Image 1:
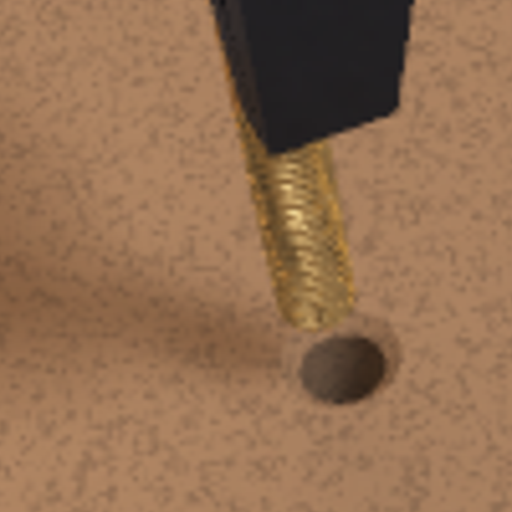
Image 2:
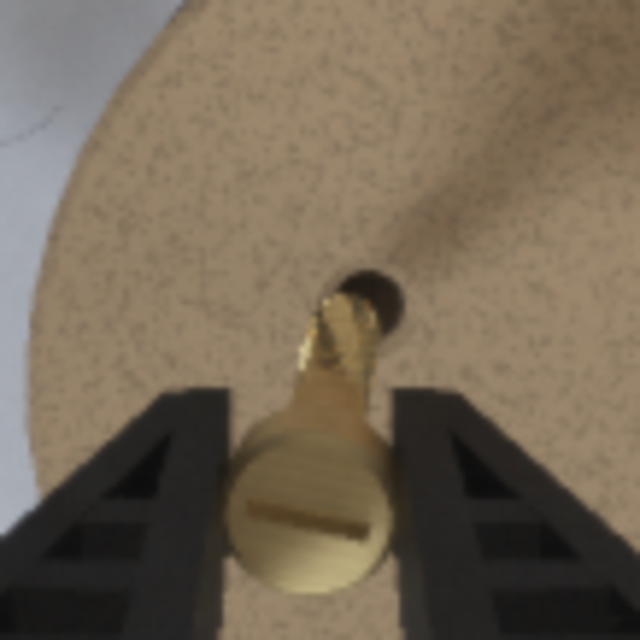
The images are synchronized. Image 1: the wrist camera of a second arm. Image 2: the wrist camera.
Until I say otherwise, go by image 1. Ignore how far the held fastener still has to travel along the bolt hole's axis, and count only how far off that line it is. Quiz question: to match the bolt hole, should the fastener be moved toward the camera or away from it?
Away from it

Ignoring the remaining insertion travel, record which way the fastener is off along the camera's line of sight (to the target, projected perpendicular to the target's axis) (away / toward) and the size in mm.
Toward, 3 mm

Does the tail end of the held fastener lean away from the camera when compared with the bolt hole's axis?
No

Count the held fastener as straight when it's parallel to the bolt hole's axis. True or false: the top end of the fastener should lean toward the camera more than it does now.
False

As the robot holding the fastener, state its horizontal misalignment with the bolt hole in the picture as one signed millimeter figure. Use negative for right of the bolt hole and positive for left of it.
+1 mm

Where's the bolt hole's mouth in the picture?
(340, 358)

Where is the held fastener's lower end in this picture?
(316, 300)

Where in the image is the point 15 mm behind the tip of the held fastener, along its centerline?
(291, 174)

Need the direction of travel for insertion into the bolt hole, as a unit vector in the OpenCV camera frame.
[0.02, 0.55, 0.83]

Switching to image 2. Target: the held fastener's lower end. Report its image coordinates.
(345, 325)

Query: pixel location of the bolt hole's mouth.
(369, 309)

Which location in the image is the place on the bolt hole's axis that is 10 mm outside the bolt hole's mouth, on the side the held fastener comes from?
(372, 339)

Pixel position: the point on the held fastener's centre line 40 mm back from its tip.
(313, 489)

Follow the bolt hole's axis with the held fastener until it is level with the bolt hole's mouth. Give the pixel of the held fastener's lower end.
(342, 294)

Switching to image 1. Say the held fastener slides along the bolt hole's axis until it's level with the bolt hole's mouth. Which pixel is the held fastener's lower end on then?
(336, 387)

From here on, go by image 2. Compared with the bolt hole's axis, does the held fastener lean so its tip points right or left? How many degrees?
Right, 4.0°

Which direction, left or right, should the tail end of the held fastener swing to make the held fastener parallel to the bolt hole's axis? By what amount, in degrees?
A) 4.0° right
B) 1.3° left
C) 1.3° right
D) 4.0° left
A
